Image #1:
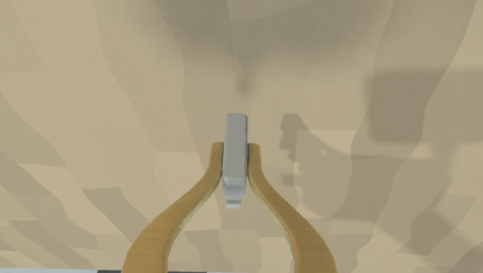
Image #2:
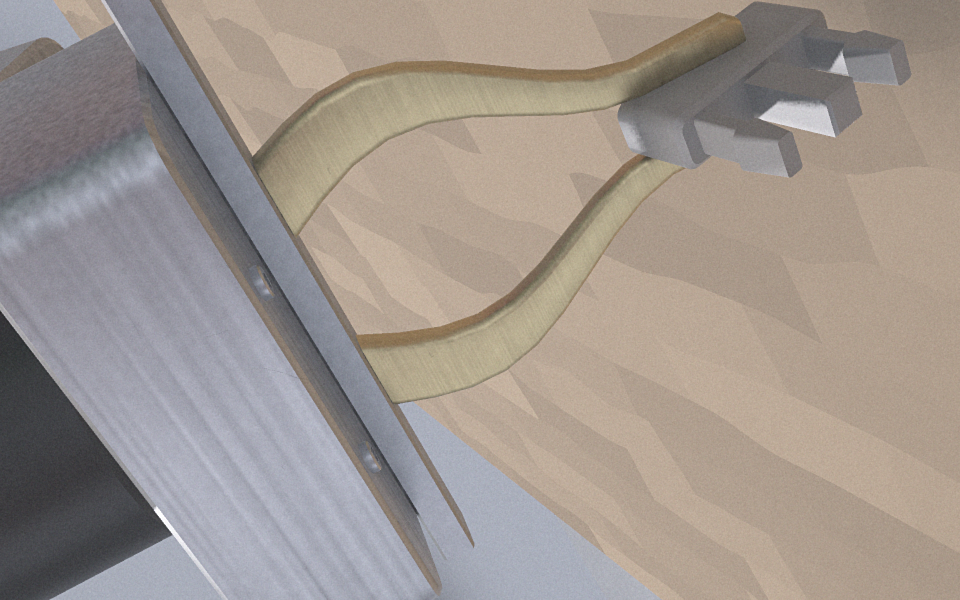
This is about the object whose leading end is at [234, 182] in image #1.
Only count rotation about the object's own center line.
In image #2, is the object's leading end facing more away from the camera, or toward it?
Toward
